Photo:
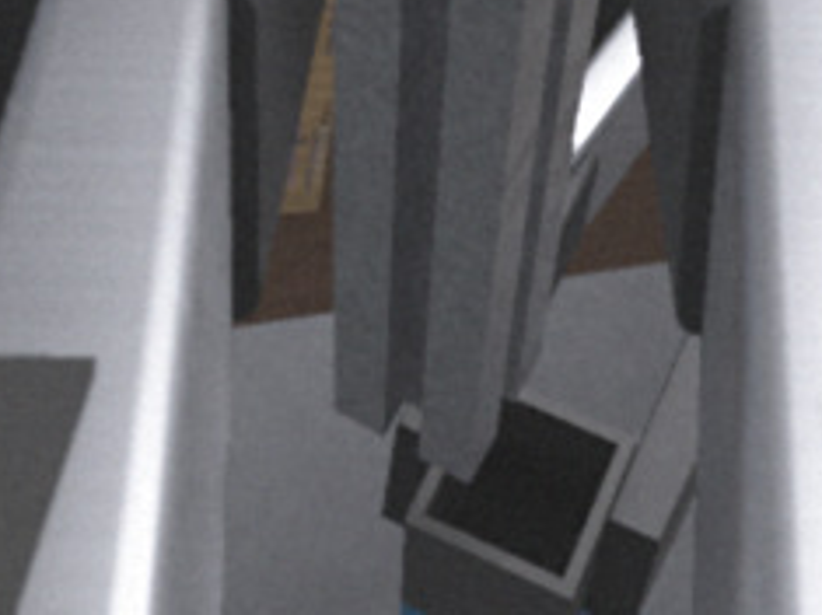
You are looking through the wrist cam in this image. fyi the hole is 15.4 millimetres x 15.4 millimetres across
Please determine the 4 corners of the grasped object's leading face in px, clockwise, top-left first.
(411, 290), (540, 357), (468, 484), (334, 410)

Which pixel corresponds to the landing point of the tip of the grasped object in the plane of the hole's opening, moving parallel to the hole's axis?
(435, 438)

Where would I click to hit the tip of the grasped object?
(438, 383)

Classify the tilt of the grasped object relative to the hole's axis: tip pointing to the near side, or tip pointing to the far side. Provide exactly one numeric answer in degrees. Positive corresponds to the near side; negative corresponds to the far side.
0

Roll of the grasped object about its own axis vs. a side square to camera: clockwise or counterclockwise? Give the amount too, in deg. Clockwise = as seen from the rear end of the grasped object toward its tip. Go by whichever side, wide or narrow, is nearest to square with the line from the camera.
25 degrees clockwise

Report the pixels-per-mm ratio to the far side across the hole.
9.5

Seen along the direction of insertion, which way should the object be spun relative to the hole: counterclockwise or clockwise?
It should be spun counterclockwise.

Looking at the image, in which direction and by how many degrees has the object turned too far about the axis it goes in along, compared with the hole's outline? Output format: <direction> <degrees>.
clockwise 4

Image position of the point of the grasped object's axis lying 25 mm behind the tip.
(449, 251)

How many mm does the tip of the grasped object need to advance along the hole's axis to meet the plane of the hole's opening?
12 mm

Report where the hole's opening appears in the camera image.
(523, 478)

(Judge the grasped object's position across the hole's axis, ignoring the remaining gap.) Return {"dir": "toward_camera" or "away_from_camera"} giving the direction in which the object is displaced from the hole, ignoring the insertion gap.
{"dir": "away_from_camera"}

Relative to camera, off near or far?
Far

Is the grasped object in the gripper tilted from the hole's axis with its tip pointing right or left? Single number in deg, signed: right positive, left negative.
0

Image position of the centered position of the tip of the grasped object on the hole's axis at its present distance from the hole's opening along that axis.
(530, 425)
